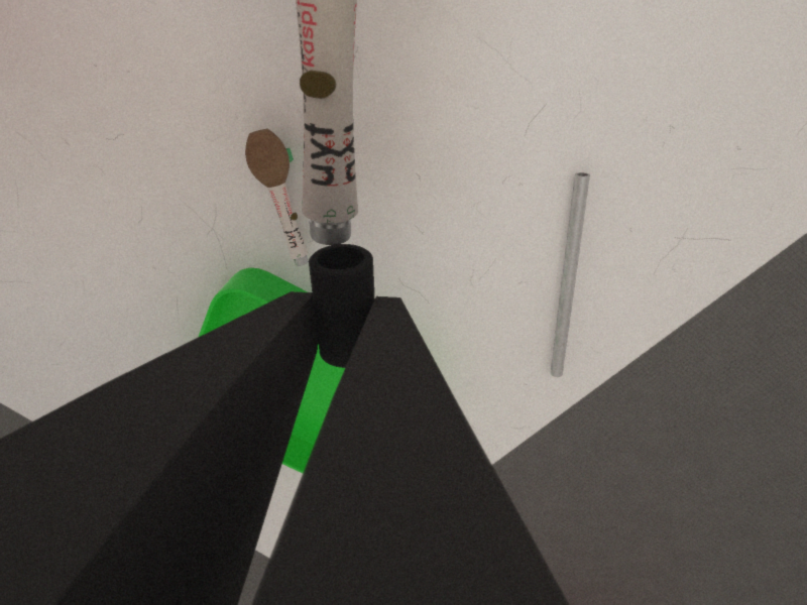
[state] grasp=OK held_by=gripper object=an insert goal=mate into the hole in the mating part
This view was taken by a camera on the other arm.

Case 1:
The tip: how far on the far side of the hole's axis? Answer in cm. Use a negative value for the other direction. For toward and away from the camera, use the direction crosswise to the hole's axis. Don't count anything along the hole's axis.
0.30

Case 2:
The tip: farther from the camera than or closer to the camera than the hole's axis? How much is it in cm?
0.30 cm farther
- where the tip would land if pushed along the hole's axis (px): (332, 251)
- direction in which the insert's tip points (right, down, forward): [-0.06, 0.82, 0.58]
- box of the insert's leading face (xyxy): [311, 226, 350, 245]
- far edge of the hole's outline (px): (339, 247)

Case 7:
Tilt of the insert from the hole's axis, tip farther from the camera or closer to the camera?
farther

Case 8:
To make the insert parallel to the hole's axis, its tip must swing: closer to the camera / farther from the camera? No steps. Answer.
closer
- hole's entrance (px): (340, 257)
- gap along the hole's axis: 0.37 cm

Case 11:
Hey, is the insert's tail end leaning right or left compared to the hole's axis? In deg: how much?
4 degrees right

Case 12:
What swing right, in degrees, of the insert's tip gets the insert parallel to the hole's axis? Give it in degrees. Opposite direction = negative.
4
